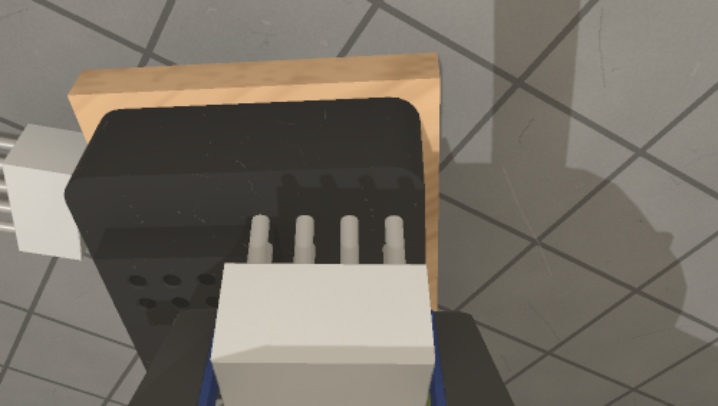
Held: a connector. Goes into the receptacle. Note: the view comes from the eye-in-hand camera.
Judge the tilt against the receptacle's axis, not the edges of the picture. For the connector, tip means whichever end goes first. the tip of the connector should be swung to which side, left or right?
right
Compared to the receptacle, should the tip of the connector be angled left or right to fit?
Right.
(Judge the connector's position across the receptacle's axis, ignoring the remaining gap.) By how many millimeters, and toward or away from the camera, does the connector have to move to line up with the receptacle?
37.3 mm away from the camera.
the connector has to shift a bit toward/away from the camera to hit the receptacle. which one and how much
away, 37.3 mm
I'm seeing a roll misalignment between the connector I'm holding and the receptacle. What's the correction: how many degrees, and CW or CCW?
5° CCW
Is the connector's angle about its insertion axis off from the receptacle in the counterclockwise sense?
No.
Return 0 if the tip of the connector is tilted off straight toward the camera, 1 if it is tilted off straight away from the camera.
0
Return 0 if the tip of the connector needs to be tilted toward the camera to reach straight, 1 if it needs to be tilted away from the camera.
1
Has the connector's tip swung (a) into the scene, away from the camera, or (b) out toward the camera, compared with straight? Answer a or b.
b
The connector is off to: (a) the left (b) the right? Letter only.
b
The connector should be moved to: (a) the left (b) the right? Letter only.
a
